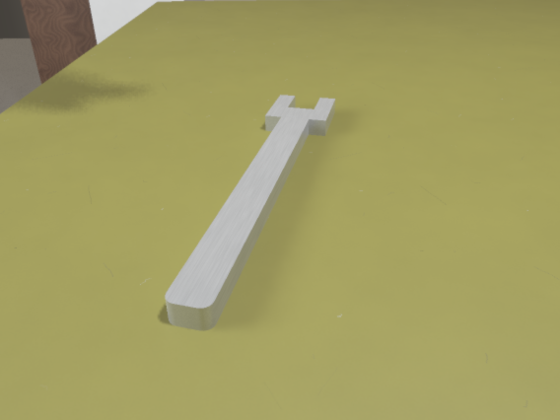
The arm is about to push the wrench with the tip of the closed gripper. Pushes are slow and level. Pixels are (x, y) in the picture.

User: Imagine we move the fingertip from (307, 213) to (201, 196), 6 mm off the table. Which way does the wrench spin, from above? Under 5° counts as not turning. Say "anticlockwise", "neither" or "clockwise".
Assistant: clockwise

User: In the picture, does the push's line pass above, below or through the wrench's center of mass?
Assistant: Below it

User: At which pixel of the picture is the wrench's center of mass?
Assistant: (272, 164)
